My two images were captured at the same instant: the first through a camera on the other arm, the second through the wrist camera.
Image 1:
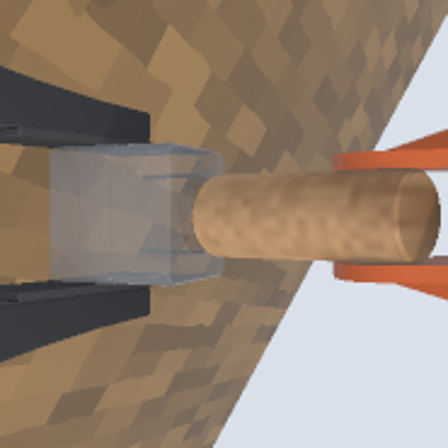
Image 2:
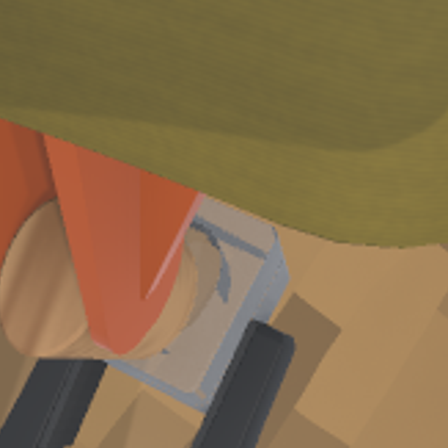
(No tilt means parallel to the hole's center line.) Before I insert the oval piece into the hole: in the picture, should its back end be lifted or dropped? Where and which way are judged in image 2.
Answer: Lifted
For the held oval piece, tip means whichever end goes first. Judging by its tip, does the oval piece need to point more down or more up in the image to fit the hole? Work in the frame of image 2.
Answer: down
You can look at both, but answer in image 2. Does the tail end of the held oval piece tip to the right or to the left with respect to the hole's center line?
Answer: Left
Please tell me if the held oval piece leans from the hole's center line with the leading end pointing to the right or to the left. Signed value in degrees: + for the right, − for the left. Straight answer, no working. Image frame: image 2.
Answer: 6
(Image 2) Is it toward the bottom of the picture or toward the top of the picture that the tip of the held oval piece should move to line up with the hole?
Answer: Up
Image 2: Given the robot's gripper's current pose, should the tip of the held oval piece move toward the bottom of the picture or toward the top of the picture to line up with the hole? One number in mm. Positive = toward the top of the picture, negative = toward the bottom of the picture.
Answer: 4.5
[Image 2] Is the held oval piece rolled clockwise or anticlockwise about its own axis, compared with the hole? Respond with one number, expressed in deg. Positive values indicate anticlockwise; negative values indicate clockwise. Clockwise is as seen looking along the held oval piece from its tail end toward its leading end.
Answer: 1
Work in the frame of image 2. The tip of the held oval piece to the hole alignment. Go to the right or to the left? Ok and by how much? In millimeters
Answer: 2.2 mm right
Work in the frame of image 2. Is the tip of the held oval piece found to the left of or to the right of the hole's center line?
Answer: Left
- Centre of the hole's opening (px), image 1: (199, 214)
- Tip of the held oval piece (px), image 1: (221, 215)
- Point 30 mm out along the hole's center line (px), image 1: (362, 214)
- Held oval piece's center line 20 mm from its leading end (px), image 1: (325, 216)
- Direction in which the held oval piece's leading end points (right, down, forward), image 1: [-0.79, 0.00, 0.61]
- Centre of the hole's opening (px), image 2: (170, 279)
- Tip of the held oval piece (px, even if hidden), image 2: (149, 296)
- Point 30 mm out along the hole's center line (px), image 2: (123, 212)
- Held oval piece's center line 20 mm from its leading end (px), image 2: (101, 285)
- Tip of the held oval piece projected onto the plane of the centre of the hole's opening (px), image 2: (158, 306)
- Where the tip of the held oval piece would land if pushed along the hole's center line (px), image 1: (190, 215)
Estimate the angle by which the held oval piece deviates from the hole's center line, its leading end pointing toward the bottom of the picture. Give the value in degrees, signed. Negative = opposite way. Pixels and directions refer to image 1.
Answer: 0
